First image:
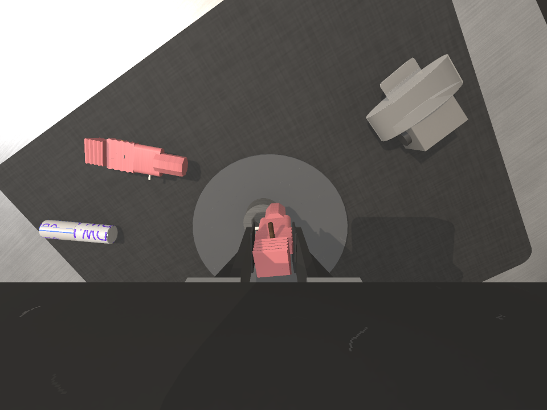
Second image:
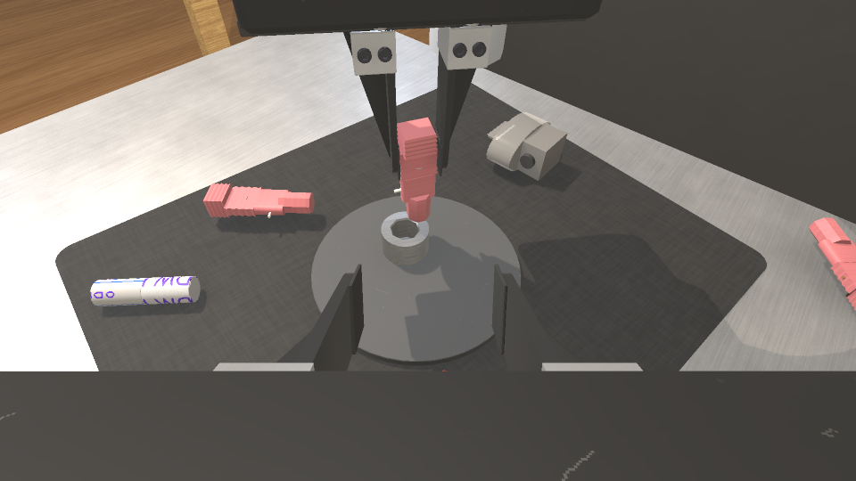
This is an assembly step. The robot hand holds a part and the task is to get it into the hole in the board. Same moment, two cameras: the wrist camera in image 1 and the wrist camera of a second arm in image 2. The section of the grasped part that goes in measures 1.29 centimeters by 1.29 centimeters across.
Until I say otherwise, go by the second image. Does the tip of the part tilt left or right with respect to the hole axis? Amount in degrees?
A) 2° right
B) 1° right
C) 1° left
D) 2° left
A

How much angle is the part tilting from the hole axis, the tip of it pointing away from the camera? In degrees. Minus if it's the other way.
5

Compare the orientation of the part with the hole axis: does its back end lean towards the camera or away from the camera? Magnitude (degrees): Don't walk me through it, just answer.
Towards, 5°

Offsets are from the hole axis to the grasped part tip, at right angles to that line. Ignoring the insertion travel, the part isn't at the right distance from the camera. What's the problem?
It's too far from the camera.
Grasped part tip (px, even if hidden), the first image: [276, 211]
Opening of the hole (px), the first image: [263, 223]
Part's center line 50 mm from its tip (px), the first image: [273, 249]
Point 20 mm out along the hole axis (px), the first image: [261, 234]
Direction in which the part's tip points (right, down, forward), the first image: [0.04, -0.37, 0.93]
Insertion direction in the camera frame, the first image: [0.00, -0.30, 0.95]
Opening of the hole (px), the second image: [405, 228]
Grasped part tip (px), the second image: [418, 213]
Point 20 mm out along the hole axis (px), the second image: [404, 203]
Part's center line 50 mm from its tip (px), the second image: [417, 149]
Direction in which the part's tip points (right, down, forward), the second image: [0.00, 0.59, 0.80]
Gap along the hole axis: 1.4 mm
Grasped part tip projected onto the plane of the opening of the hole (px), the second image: [418, 215]
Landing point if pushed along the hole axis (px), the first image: [276, 210]
